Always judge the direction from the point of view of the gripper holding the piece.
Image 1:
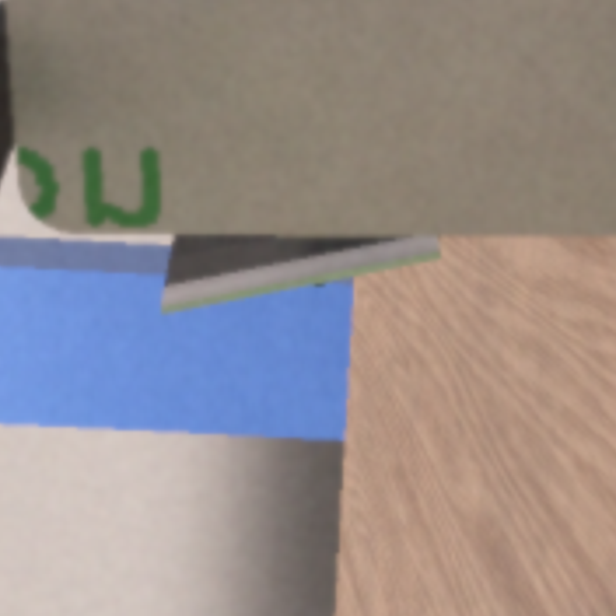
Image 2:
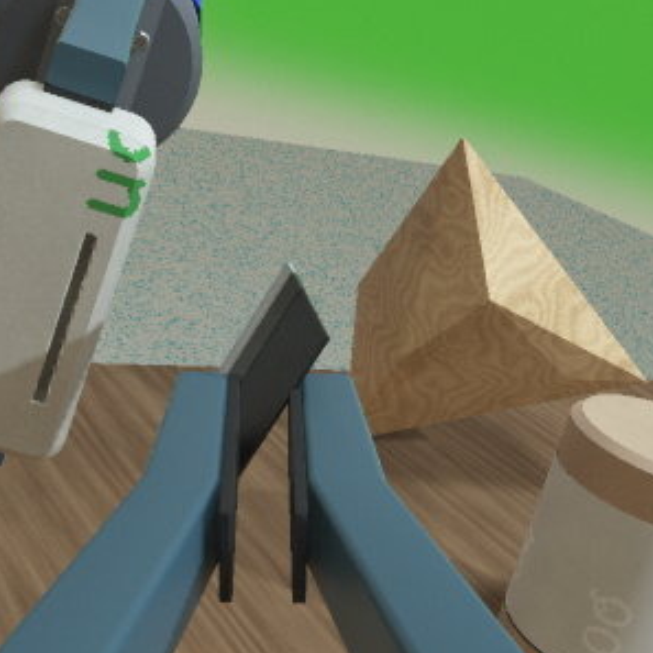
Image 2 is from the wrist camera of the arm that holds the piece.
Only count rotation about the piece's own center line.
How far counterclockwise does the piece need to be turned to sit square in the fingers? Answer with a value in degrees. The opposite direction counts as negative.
31

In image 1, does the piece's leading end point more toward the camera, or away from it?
Toward
